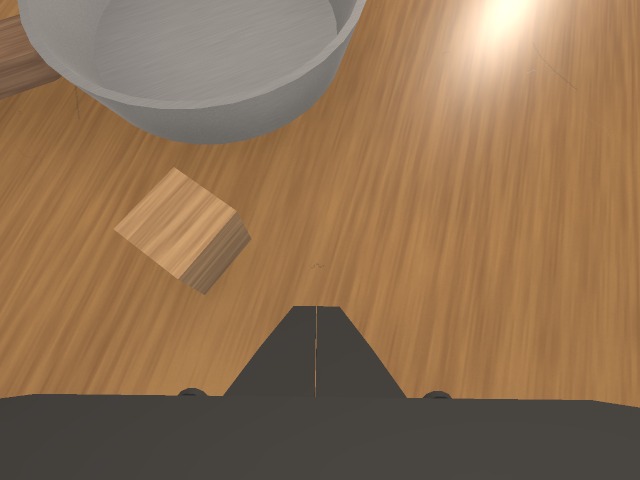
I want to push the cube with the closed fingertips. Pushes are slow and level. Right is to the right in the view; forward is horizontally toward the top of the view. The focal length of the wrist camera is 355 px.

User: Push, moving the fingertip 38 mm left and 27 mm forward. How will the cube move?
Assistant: It slides along with almost no turn.
